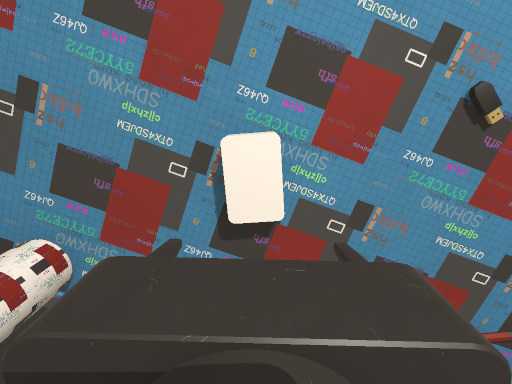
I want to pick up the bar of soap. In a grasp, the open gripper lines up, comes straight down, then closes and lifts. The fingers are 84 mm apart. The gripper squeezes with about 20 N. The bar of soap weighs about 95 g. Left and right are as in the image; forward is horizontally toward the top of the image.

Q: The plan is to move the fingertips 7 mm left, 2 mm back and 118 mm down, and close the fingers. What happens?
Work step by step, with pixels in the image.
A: Open fingertips: (207, 192) and (295, 193)
Their height above the table: 28 mm
Way in: clear.
Between the pads: nothing. They close 3 mm short of it.
Answer: The fingers miss it, and close on air.
